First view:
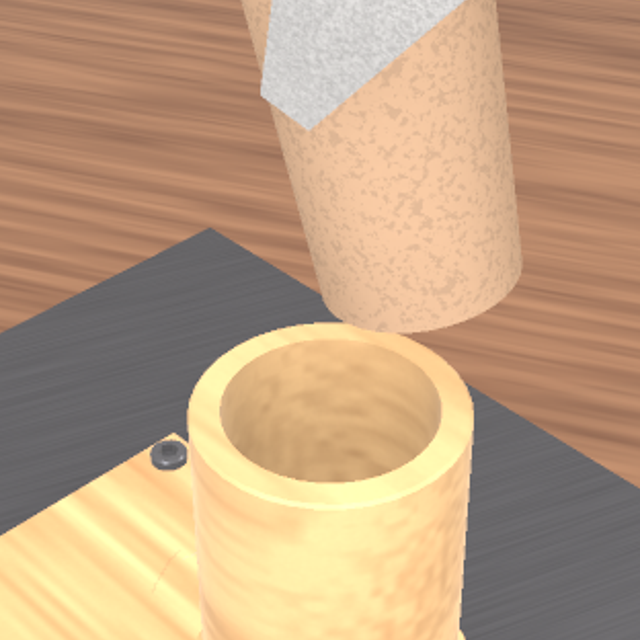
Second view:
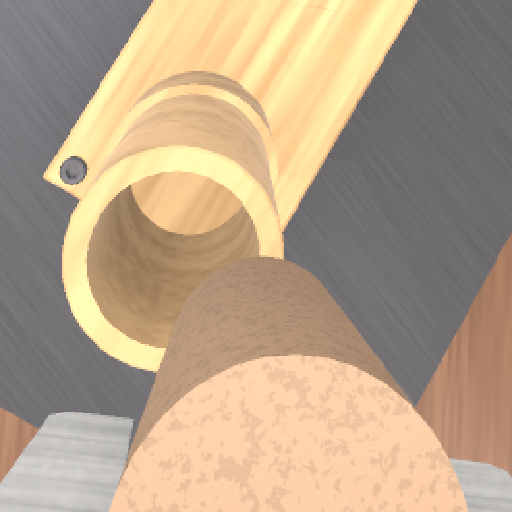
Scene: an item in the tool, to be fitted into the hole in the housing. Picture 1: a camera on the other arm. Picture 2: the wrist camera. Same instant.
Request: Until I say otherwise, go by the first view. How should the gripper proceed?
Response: Tilt the item's rear end 11 deg right and 3 deg closer to the camera, pivoting on its tip. Shift the item 10.0 mm left and 10.2 mm closer to the camera. Then slide it straight in.
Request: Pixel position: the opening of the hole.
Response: (331, 406)
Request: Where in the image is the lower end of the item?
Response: (421, 274)
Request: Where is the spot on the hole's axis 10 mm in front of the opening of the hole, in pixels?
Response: (331, 337)
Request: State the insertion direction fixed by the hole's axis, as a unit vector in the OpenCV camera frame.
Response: [-0.02, 0.81, 0.58]
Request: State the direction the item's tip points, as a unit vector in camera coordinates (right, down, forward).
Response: [0.17, 0.83, 0.53]
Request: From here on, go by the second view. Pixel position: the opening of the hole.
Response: (174, 259)
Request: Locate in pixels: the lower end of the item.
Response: (259, 353)
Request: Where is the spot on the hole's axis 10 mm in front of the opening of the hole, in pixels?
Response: (167, 290)
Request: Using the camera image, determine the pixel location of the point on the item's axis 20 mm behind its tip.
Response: (268, 421)
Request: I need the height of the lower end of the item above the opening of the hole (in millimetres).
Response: 11.6
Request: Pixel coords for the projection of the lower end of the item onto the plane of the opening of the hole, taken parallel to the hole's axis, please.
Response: (256, 309)
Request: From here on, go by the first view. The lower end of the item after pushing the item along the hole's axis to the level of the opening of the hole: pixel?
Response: (417, 353)
